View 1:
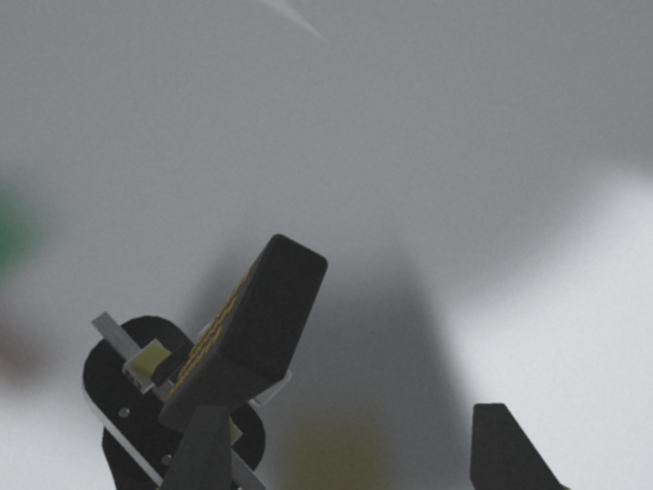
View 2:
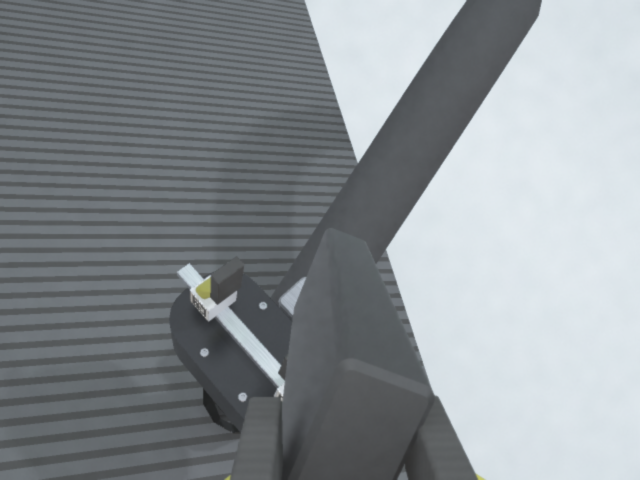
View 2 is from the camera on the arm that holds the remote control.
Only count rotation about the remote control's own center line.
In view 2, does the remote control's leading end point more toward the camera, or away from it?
away

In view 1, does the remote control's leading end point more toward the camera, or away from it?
toward

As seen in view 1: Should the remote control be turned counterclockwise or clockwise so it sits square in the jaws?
clockwise
